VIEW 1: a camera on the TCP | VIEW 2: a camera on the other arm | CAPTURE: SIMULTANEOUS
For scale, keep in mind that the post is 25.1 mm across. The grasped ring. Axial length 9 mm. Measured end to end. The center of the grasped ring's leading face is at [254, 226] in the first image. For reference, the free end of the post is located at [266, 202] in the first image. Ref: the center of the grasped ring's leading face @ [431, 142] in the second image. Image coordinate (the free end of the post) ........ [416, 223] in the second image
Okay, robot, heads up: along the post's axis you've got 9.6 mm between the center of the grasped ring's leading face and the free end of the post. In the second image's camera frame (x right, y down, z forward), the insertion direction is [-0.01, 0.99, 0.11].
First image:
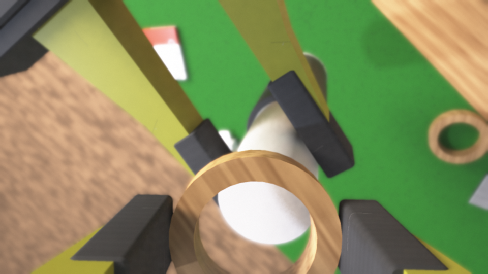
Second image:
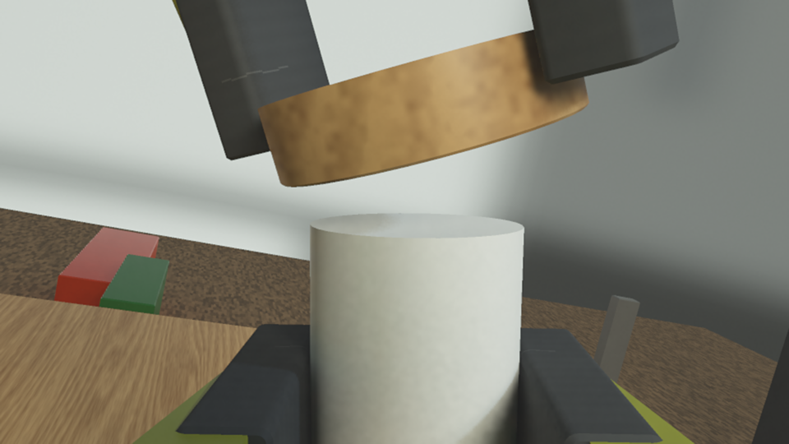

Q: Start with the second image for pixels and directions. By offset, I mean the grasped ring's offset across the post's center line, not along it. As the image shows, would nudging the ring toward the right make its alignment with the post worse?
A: Yes
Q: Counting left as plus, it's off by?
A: -1.6 mm
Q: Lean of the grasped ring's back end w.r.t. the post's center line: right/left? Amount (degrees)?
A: Left, 15°
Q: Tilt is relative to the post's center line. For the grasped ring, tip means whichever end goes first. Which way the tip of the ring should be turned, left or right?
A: It should be turned to the left.
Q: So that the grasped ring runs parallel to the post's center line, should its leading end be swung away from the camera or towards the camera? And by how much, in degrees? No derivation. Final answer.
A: Towards, 6°
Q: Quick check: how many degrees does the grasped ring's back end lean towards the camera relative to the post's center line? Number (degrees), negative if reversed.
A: 6
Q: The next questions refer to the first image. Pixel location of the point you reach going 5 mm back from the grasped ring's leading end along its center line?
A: [254, 234]
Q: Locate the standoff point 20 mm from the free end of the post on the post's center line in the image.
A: [252, 251]
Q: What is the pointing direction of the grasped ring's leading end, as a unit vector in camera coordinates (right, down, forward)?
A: [0.02, -0.14, 0.99]
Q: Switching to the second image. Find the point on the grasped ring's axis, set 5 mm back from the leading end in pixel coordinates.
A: [420, 100]
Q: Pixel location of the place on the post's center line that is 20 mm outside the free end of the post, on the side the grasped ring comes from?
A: [418, 51]
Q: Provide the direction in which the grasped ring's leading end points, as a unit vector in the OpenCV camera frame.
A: [0.26, 0.95, 0.19]
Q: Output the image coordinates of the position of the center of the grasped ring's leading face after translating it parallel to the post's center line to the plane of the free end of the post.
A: [429, 223]
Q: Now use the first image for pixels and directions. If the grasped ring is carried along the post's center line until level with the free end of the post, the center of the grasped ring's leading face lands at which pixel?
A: [261, 204]
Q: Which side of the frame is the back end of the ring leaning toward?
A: Right
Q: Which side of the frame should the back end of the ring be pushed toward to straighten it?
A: Left
